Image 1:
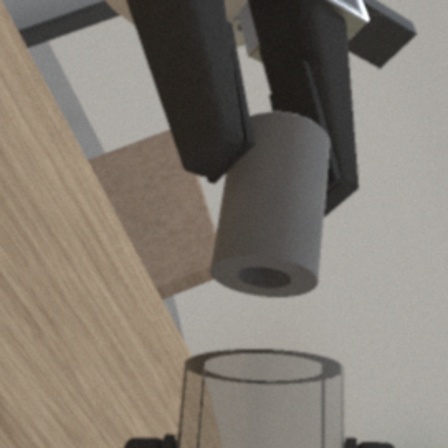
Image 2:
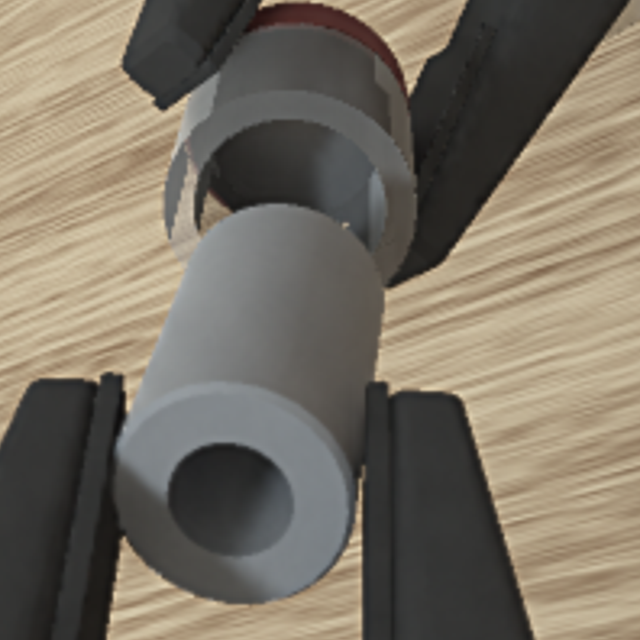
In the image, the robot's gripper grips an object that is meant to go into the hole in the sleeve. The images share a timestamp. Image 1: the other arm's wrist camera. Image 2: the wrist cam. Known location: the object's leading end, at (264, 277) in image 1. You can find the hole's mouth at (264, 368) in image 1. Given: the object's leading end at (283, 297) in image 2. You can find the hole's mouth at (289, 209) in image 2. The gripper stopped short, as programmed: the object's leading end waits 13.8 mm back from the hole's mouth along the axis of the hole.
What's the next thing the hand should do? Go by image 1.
Swing the object's back end 4.1 degrees left and 3.1 degrees towards the camera, pivoting on its tip. Move the object 0.6 mm right and 0.6 mm towards the camera. Then push it straight in.
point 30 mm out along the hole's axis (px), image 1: (272, 181)
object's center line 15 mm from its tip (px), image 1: (274, 192)
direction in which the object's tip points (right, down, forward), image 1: [-0.09, 0.85, -0.52]
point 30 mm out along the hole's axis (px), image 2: (271, 405)
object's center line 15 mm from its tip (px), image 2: (255, 404)
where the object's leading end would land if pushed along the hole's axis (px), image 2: (290, 217)
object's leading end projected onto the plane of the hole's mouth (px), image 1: (260, 368)

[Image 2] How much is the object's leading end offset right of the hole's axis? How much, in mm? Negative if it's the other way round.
0.2
